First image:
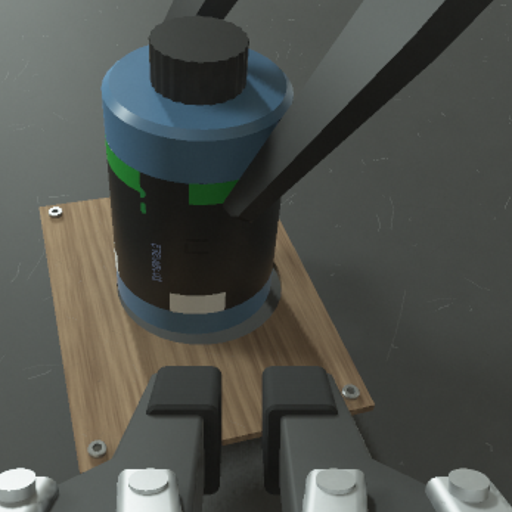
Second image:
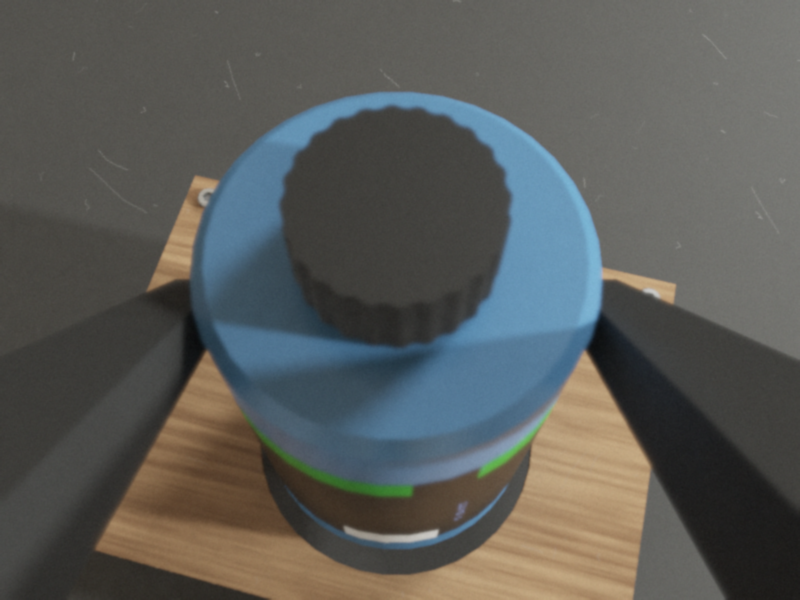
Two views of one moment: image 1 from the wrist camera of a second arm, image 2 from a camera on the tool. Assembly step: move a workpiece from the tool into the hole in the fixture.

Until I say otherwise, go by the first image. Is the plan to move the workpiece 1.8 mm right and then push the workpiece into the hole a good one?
Yes. It's already straight, so go ahead.
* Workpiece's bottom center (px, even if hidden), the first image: (194, 279)
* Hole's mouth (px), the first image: (200, 281)
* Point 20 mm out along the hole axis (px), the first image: (201, 237)
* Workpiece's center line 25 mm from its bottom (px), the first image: (195, 223)
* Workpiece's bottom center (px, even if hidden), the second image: (396, 421)
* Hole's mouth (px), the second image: (395, 433)
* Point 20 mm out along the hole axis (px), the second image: (395, 404)
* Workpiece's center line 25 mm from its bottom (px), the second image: (396, 382)
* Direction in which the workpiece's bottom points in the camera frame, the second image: [0.00, 0.40, 0.91]
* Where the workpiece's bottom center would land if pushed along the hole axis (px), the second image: (396, 423)
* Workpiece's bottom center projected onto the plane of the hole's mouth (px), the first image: (194, 283)
